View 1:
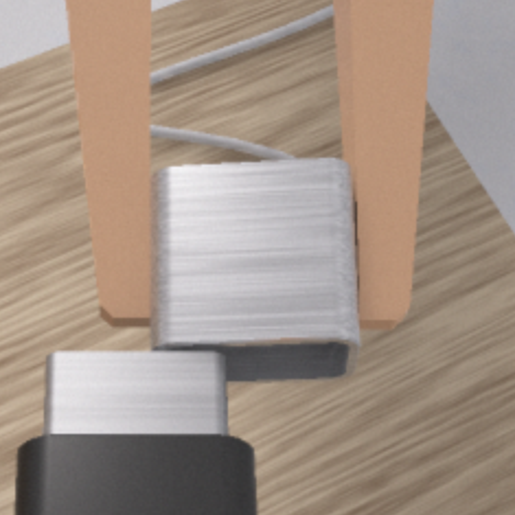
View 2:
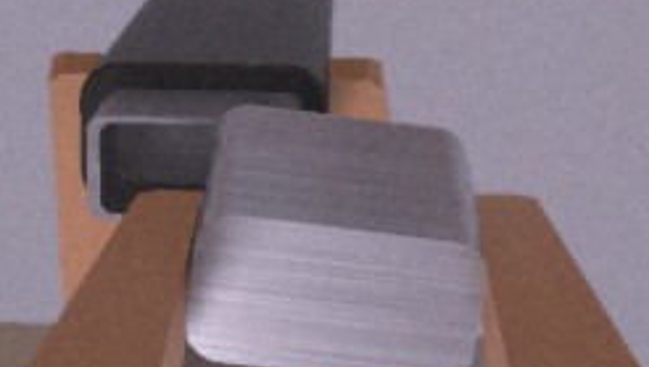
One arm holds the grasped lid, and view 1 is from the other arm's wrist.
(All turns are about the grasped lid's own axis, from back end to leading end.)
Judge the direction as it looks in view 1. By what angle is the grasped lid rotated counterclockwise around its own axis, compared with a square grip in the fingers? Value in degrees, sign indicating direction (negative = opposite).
7
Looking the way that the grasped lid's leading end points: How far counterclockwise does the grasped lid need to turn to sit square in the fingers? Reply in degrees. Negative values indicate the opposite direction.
7
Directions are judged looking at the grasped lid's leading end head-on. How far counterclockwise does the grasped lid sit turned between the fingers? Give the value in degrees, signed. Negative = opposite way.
7
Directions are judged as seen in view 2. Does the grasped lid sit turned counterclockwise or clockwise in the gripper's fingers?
Clockwise
